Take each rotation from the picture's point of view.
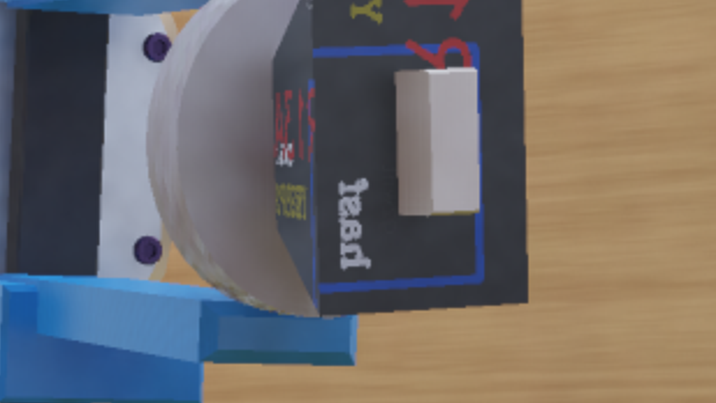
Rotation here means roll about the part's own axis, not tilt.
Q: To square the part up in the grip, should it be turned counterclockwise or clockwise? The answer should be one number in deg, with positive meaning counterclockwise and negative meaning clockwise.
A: -4.9
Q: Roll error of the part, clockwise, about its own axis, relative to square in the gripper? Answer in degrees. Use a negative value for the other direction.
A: -4.9
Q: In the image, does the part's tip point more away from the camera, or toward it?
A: Toward
